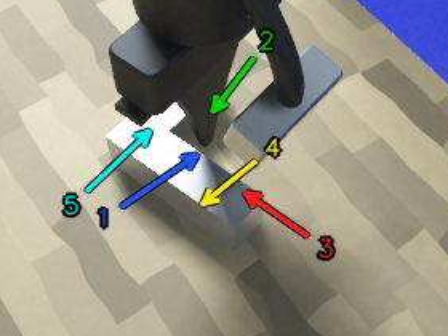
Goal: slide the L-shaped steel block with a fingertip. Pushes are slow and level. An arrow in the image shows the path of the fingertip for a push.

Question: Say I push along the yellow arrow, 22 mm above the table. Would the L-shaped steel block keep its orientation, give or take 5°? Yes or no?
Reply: No

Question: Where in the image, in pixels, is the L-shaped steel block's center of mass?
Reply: (184, 151)

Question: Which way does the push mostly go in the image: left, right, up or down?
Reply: left

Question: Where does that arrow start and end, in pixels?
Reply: From (254, 161) to (203, 203)
